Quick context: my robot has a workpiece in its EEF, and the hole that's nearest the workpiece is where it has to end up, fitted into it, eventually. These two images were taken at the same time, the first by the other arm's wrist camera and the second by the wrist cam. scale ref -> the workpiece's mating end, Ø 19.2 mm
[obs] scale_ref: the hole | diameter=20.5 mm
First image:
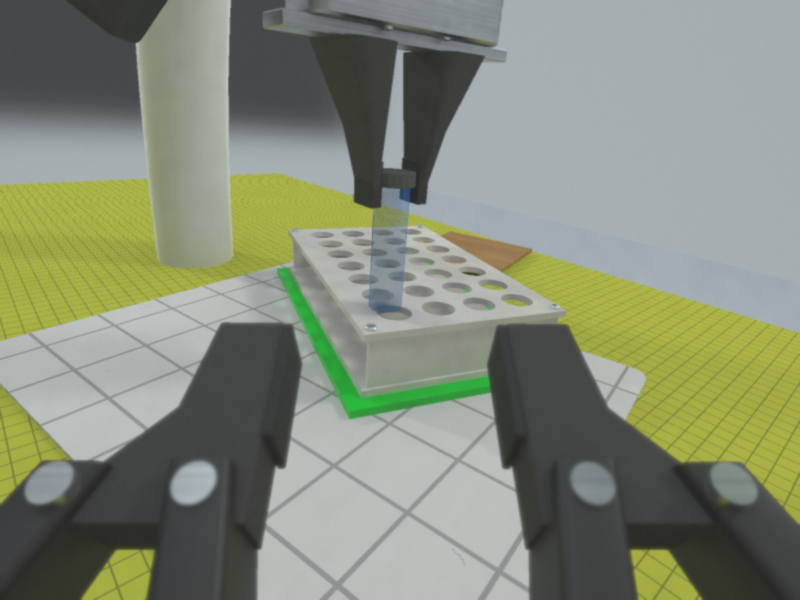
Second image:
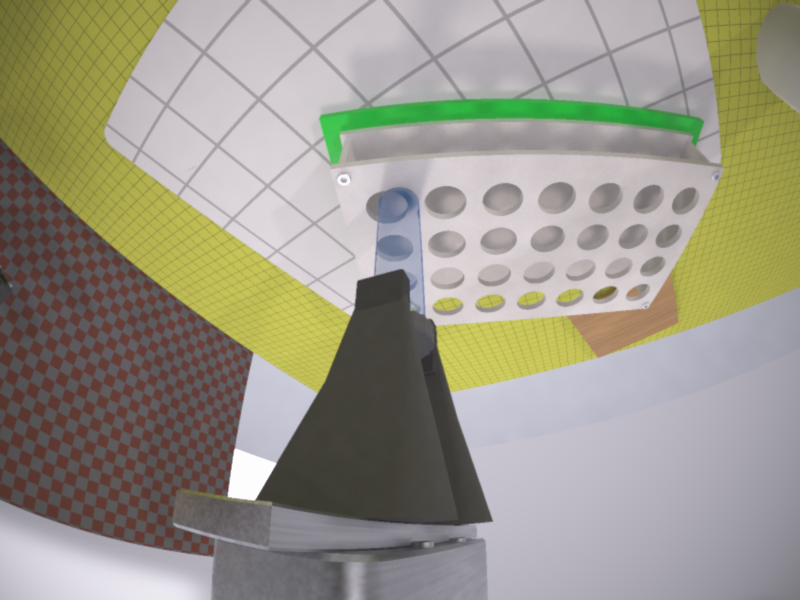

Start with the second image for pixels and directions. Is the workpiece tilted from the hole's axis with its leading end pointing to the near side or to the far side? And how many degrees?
0°

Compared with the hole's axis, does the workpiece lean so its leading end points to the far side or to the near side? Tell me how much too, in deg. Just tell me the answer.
0°

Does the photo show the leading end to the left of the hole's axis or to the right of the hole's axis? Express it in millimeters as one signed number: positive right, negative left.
+5.7

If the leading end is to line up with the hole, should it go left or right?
left

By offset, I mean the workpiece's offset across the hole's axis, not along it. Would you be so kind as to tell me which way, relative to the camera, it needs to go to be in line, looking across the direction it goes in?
Away from the camera

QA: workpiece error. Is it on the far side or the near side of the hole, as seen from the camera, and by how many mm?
Near side, 4.4 mm
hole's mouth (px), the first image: (394, 312)
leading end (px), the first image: (385, 306)
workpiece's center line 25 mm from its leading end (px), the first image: (387, 266)
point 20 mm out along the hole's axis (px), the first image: (396, 280)
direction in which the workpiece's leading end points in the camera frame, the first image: [-0.07, 0.92, 0.38]
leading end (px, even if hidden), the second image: (399, 202)
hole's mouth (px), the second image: (386, 207)
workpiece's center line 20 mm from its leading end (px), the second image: (398, 230)
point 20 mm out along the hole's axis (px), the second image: (385, 235)
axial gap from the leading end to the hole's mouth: 1.3 mm
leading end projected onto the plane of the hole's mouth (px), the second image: (399, 200)
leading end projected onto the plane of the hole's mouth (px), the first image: (384, 309)

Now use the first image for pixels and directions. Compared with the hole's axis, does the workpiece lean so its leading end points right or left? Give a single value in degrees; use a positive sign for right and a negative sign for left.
0

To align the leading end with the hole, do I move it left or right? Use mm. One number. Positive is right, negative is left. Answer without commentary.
+5.7

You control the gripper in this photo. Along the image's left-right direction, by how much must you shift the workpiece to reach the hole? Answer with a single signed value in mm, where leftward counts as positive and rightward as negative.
-5.7 mm
